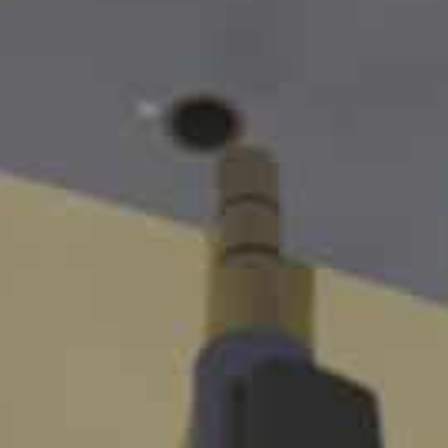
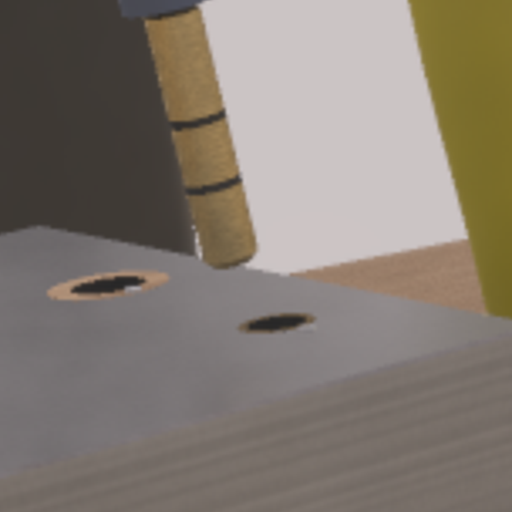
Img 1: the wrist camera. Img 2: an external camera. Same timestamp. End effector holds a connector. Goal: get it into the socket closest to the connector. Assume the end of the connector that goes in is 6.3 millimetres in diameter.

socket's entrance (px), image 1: (204, 124)
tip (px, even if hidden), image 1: (246, 165)
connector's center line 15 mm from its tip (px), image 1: (250, 259)
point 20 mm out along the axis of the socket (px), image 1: (192, 257)
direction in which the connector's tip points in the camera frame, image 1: [0.00, -0.79, 0.61]
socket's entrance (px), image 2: (276, 323)
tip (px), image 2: (232, 263)
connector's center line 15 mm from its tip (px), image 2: (201, 135)
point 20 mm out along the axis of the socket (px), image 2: (254, 148)
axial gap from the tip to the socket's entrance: 7.0 mm
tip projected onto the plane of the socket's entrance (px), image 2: (240, 323)
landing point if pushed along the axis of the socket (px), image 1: (249, 122)

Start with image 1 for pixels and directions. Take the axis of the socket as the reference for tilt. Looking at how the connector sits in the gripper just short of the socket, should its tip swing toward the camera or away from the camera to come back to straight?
Its tip should swing 6° toward the camera.

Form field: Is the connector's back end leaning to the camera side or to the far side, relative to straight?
The back end leans 6° to the camera side.

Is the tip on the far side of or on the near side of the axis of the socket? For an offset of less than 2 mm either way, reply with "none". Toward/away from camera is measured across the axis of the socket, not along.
none

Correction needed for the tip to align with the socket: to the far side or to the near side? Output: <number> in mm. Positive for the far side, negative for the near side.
0.8

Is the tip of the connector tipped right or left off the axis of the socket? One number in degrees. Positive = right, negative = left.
-3

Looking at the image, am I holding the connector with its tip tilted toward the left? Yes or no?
Yes

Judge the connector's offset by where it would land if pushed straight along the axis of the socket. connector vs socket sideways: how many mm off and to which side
4.7 mm, right

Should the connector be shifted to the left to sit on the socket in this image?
Yes

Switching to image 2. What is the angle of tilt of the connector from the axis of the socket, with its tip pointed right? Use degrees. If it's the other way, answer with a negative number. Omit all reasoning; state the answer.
6

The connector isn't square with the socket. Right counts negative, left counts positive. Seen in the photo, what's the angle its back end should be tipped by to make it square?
-6°

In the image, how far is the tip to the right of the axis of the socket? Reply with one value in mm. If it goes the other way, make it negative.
-4.0
